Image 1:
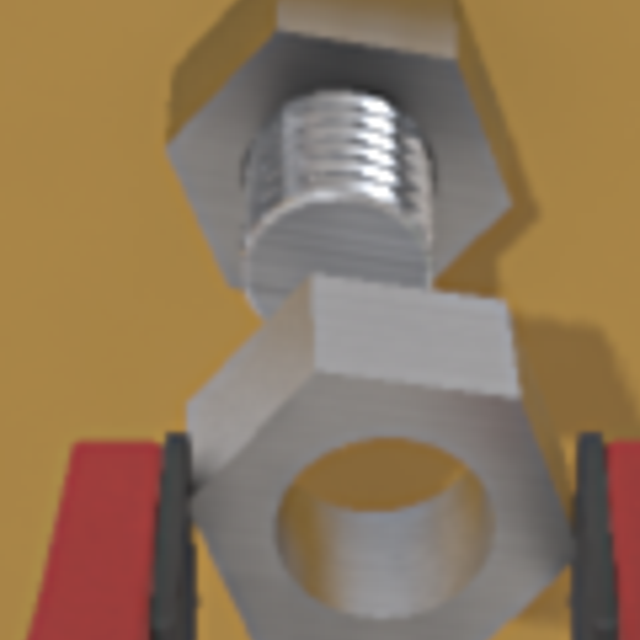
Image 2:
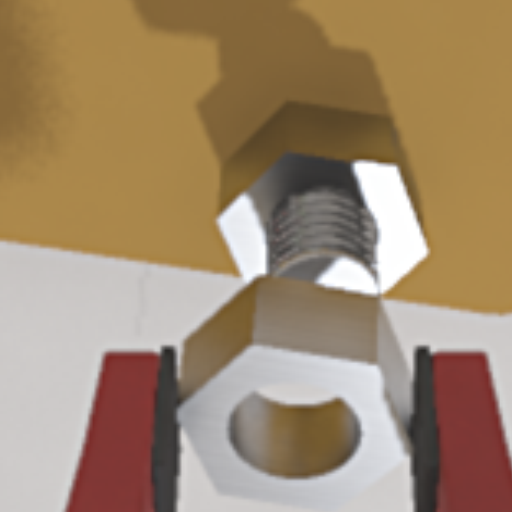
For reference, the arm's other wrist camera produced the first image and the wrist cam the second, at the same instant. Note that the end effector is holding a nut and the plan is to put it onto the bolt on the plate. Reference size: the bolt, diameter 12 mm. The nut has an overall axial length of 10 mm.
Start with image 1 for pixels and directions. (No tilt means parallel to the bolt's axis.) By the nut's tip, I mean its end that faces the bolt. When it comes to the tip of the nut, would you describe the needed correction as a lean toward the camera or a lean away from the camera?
Toward
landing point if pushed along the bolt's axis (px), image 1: (377, 307)
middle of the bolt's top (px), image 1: (337, 275)
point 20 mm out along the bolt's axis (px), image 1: (332, 477)
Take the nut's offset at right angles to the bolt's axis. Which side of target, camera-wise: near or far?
Far.
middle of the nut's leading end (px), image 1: (377, 426)
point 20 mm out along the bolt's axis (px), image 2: (326, 431)
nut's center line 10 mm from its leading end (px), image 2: (294, 430)
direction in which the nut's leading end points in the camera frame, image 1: [-0.04, -0.60, 0.80]
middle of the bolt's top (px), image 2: (323, 300)
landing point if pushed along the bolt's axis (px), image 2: (299, 281)
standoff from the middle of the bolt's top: 12 mm
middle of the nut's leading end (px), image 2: (299, 358)
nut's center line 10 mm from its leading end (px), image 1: (385, 527)
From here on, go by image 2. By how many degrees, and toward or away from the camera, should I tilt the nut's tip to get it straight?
3 degrees, away from the camera.
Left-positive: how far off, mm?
2 mm
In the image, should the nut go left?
No
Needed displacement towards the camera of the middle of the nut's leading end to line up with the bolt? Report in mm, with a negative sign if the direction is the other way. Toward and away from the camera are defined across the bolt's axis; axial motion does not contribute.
-2
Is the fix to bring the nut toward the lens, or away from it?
Away from the lens, 2 mm.
